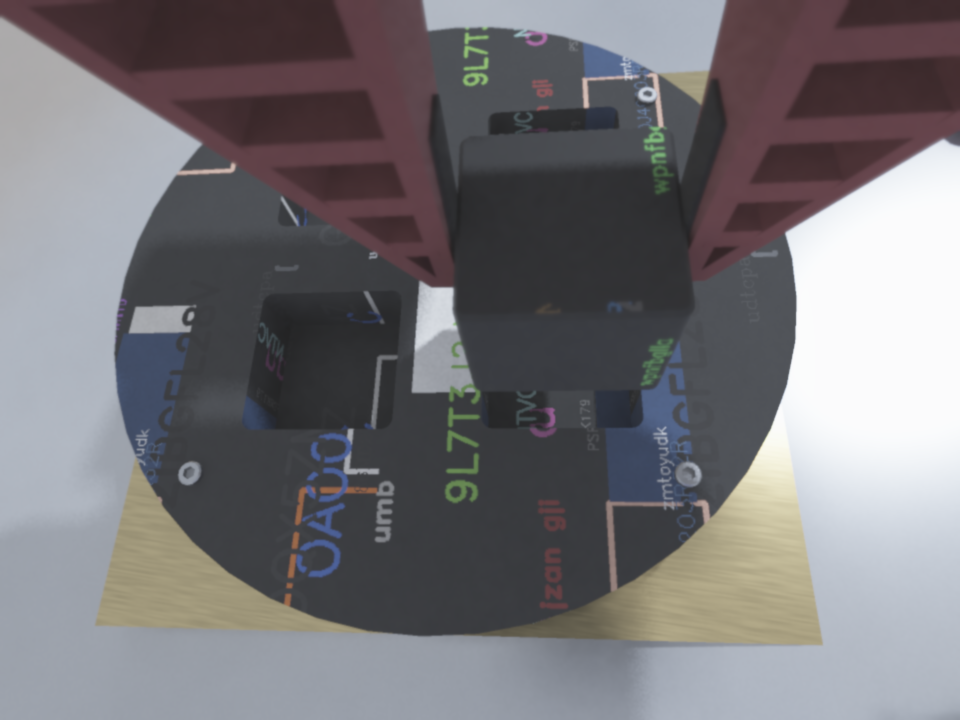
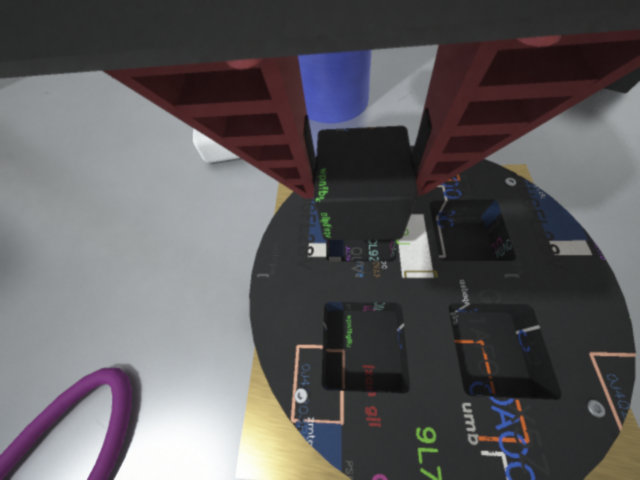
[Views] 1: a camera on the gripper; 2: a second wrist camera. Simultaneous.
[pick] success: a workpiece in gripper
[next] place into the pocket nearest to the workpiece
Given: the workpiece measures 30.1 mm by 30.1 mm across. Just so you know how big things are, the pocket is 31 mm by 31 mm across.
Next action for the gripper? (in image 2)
It's lined up and straight, so push it straight in.
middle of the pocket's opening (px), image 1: (559, 353)
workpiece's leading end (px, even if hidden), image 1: (562, 309)
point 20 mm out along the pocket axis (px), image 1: (562, 307)
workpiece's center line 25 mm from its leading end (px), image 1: (567, 223)
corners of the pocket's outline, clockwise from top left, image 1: (484, 288), (632, 284), (644, 427), (481, 428)
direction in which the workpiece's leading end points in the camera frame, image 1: [0.09, 0.39, 0.92]
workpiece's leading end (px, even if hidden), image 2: (361, 206)
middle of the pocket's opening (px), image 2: (359, 230)
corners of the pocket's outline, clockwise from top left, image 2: (327, 203), (391, 201), (397, 261), (325, 261)
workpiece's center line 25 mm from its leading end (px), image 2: (363, 163)
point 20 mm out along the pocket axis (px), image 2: (361, 206)
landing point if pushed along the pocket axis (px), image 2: (359, 229)
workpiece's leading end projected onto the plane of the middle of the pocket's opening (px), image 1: (559, 354)
